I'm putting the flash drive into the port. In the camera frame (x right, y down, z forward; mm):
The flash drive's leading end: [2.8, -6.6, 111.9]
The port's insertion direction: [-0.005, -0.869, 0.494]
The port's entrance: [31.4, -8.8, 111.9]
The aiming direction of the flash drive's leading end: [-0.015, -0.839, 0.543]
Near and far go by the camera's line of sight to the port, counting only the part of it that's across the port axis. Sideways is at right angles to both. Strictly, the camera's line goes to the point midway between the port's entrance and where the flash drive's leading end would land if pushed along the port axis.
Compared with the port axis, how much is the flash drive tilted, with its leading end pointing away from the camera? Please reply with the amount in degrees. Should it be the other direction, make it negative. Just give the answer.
3
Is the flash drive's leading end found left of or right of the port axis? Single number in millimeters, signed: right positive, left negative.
-28.3
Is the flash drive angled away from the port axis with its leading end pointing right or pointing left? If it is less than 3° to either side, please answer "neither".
neither
